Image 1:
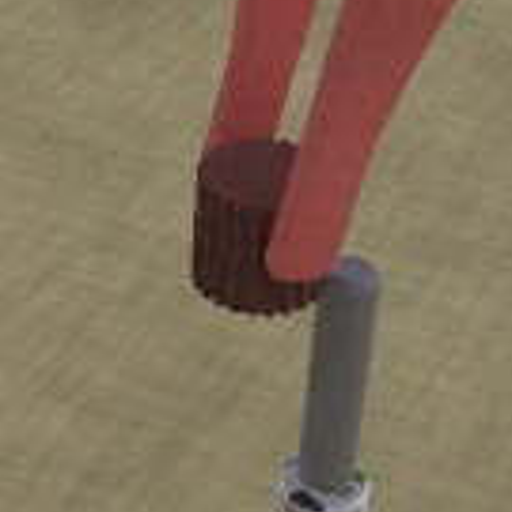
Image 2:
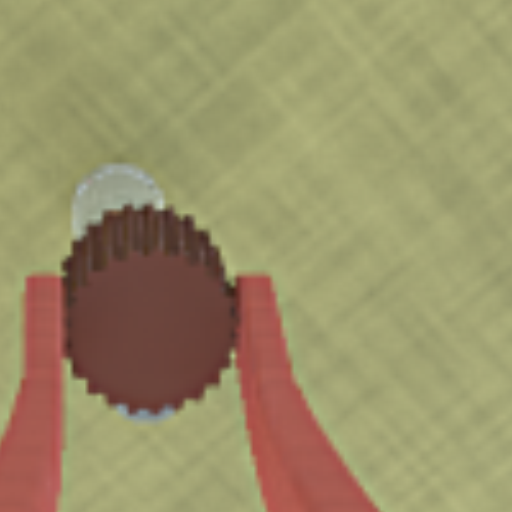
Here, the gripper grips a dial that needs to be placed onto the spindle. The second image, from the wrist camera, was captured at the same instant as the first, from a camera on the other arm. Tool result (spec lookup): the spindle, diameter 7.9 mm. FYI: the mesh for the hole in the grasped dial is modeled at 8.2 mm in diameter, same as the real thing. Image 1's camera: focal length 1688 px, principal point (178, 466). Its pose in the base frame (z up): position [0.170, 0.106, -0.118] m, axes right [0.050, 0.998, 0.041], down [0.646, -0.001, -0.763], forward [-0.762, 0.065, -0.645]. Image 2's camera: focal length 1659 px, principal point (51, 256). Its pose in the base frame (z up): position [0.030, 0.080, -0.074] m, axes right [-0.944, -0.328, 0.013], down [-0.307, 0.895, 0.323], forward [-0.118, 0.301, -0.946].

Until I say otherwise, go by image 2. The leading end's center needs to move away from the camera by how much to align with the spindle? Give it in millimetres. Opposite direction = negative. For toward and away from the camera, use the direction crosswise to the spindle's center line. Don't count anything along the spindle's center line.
13
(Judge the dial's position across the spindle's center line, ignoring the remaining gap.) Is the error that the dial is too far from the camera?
No
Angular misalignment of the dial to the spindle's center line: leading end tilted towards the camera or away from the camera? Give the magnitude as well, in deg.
0°
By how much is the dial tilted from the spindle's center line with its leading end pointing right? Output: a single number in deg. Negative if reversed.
1
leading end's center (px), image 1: (259, 277)
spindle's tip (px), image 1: (351, 267)
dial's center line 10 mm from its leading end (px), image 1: (265, 206)
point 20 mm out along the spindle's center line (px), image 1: (370, 124)
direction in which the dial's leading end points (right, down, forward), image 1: [-0.05, 0.75, 0.65]
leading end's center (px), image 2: (142, 280)
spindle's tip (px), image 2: (148, 393)
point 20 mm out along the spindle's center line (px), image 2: (163, 480)
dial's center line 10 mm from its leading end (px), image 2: (148, 316)
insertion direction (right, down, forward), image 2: [-0.01, -0.32, 0.95]
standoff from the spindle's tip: 2 mm
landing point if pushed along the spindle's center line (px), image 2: (141, 273)
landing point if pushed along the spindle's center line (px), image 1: (257, 291)
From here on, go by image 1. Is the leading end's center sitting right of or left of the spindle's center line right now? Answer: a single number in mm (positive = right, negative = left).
-11
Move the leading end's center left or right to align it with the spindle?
right
